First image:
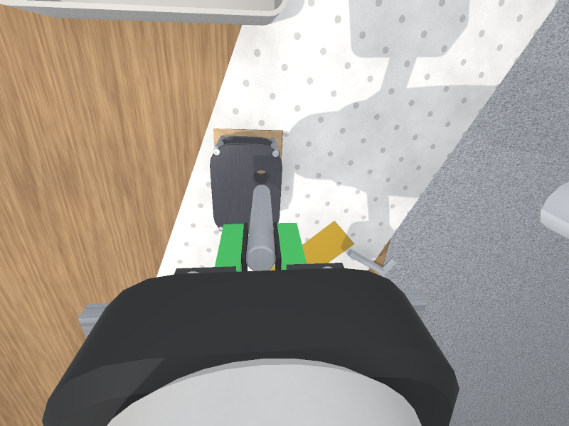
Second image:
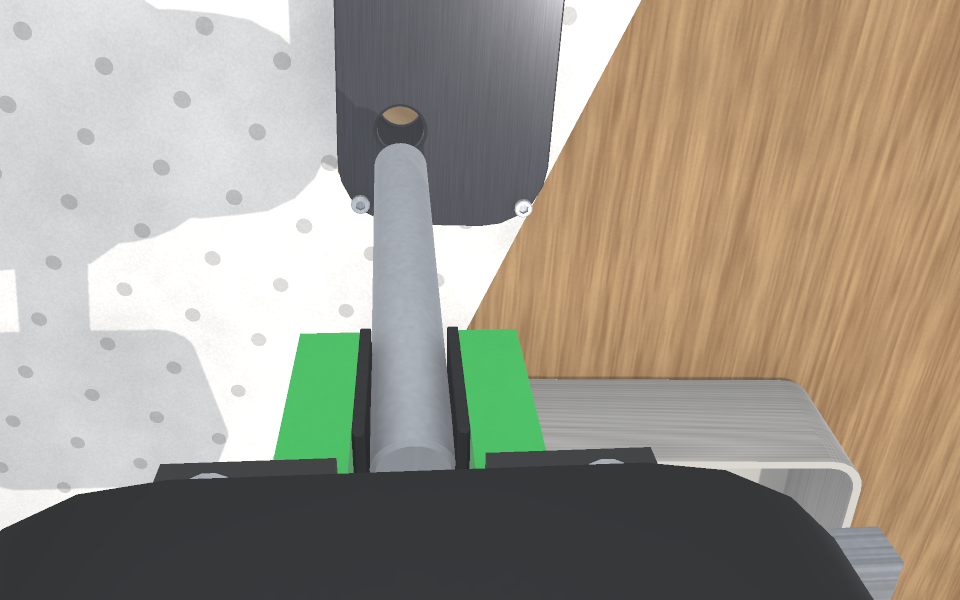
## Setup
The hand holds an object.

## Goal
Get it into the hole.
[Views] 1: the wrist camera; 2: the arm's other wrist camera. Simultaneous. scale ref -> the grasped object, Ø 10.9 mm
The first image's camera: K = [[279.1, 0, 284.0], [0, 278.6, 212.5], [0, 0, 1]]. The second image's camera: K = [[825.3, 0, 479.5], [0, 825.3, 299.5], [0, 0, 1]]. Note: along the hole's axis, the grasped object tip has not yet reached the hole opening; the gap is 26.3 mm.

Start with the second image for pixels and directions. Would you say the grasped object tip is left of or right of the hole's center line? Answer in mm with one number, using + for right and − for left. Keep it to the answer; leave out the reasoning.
0.0
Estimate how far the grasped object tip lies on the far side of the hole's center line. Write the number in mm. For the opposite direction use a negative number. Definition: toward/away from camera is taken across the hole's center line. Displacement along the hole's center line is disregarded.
-0.1
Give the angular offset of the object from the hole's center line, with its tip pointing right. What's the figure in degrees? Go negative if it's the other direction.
-1
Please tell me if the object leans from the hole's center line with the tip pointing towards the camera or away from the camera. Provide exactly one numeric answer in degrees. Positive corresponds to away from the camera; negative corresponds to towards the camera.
-7
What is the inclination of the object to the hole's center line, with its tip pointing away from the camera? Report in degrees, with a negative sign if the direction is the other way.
-7
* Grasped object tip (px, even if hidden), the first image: (261, 192)
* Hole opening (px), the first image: (261, 178)
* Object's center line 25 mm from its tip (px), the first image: (261, 204)
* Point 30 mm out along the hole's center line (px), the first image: (261, 194)
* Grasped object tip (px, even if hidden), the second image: (400, 165)
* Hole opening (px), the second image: (400, 130)
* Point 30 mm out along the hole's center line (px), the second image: (400, 172)
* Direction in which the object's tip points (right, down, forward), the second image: [-0.10, -0.58, 0.81]
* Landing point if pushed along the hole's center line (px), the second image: (400, 130)
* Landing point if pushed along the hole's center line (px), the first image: (261, 178)
